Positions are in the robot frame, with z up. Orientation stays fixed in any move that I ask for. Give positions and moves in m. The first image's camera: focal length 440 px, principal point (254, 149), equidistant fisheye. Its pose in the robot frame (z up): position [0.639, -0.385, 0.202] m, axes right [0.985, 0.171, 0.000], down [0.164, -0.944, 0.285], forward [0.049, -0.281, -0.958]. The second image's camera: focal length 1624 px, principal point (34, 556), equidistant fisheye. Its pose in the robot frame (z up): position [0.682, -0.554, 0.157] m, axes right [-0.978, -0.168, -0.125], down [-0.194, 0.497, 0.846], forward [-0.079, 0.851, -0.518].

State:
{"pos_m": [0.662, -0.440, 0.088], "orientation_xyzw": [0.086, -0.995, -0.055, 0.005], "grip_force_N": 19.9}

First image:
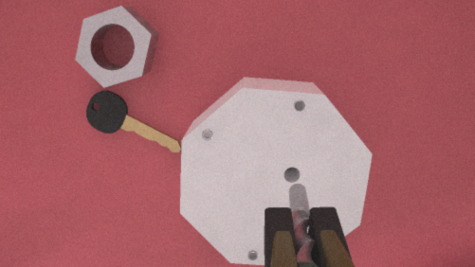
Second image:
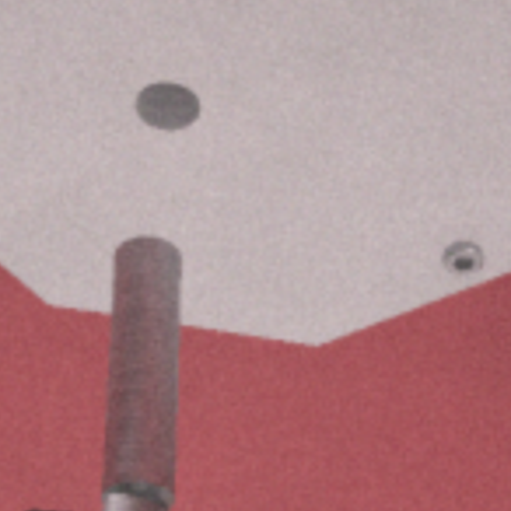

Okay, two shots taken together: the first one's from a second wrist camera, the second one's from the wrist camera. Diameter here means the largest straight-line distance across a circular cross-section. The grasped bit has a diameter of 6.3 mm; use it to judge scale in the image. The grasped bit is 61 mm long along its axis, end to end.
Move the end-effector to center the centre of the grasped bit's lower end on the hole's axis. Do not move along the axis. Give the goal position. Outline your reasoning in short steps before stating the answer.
Now at [0.662, -0.440, 0.088]
Move by [0.000, -0.001, 0.000]
x: 0.662 + 0.000 = 0.662
y: -0.440 - 0.001 = -0.441
z: 0.088 + 0.000 = 0.088
=> [0.662, -0.441, 0.088]
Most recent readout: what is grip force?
19.9 N
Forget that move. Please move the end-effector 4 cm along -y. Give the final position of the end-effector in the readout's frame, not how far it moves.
[0.662, -0.480, 0.088]
